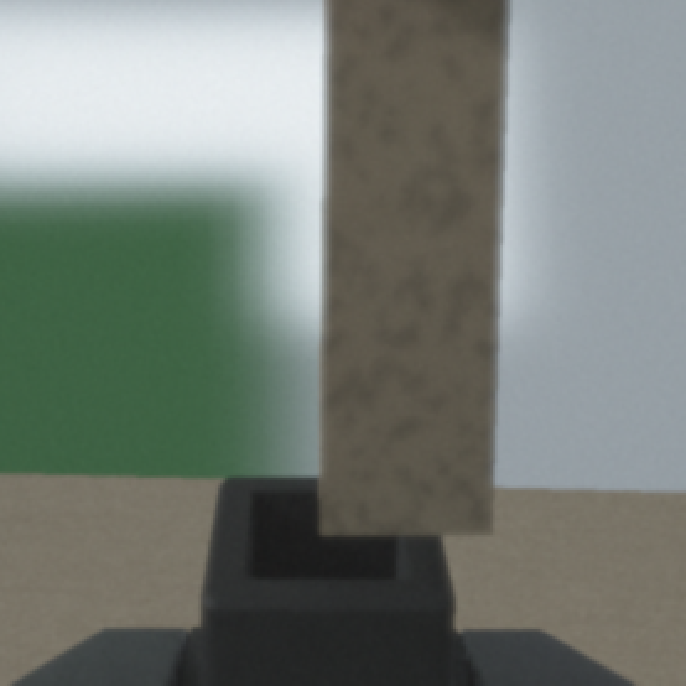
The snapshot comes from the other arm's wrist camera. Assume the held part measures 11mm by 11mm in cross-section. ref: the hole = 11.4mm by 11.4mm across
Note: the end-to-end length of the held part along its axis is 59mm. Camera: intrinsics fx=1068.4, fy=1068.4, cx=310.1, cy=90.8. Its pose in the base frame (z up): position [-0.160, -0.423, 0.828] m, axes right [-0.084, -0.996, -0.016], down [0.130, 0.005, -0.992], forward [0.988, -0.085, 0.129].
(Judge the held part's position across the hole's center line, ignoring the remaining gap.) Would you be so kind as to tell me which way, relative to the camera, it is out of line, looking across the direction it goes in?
Toward the camera
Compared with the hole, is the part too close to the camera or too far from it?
Too close
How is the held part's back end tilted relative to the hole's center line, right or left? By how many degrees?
0°
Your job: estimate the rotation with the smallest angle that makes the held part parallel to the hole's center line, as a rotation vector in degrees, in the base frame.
[0, 0, 0]
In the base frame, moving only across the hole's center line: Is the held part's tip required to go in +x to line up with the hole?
Yes
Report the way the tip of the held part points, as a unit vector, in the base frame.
[0.27, 0.00, -0.96]
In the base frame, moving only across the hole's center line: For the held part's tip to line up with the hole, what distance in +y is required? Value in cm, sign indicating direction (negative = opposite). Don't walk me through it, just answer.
+0.46
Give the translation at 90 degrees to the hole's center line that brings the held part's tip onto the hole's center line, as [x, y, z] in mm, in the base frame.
[3.8, 4.6, 1.1]
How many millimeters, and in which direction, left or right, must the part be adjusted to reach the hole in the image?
5.1 mm, left
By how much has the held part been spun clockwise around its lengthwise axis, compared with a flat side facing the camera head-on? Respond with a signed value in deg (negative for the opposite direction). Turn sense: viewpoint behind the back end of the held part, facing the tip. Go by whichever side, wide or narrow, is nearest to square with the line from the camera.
-5
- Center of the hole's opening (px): (326, 532)
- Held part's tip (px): (399, 490)
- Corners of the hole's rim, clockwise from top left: (252, 491), (398, 492), (412, 579), (243, 578)
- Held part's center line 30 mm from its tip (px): (408, 59)
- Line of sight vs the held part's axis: 61°
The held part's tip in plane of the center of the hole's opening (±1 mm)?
No
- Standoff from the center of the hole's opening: 0.52 cm
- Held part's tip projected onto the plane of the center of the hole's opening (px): (397, 560)
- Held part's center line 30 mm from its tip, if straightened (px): (408, 59)
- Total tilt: 0°
